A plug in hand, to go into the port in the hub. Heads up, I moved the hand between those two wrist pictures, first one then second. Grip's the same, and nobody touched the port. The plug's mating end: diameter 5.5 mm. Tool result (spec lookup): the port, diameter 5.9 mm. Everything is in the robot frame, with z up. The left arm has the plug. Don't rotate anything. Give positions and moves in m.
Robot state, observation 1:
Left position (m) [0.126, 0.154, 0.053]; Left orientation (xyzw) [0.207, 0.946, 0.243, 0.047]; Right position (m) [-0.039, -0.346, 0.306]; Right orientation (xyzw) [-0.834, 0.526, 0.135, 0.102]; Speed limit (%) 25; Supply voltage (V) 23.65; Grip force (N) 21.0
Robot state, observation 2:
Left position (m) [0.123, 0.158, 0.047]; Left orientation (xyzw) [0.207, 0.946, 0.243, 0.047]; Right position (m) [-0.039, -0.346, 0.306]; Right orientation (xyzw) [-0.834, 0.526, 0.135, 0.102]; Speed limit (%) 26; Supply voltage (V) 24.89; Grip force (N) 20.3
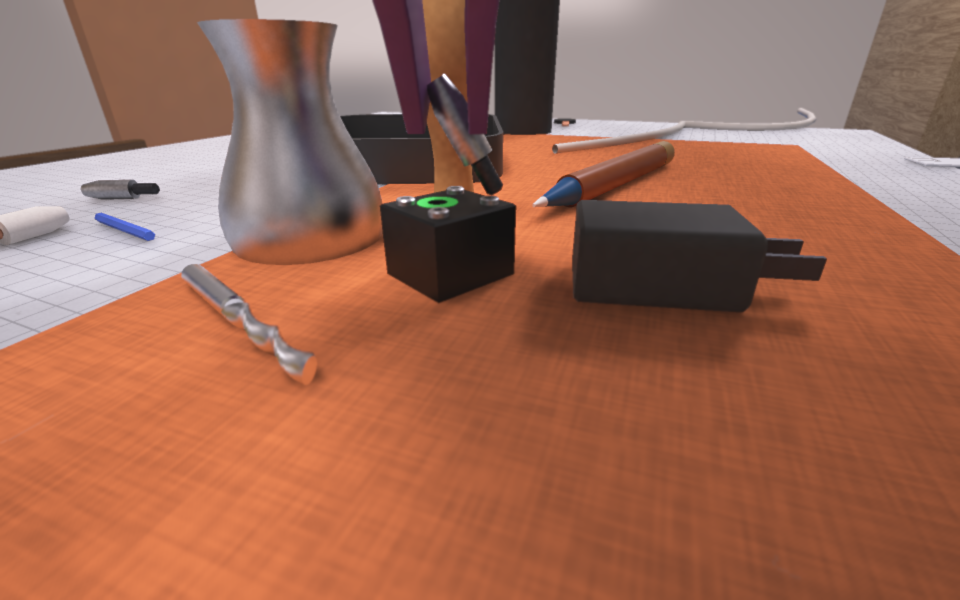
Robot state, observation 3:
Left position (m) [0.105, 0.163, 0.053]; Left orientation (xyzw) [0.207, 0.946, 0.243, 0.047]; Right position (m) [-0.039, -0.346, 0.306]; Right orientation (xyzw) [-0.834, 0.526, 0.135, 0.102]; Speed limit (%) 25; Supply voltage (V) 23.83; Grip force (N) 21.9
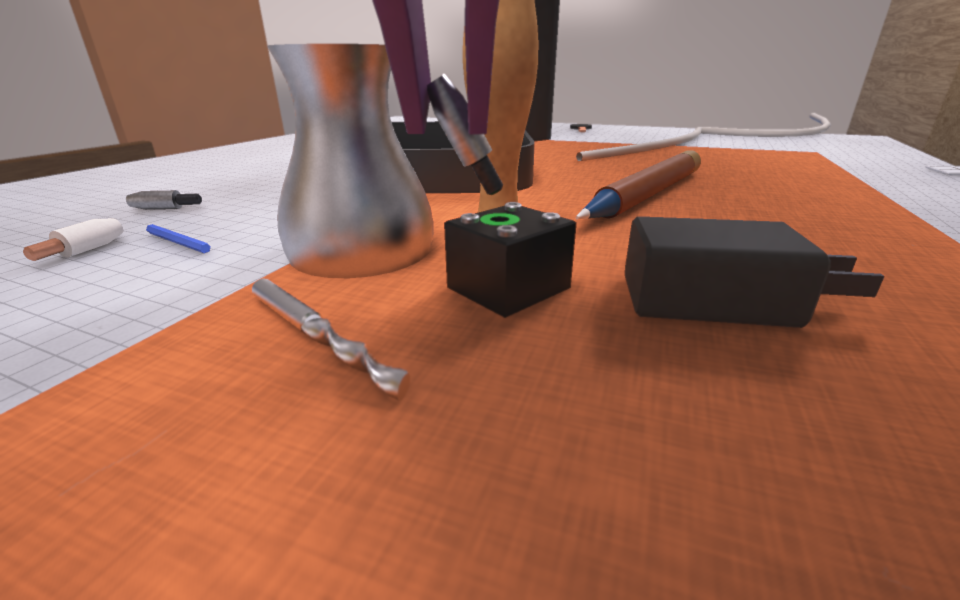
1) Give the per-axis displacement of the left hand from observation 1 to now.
[-0.021, 0.009, 0.000]

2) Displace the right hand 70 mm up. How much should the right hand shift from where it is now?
[0.000, 0.000, 0.070]
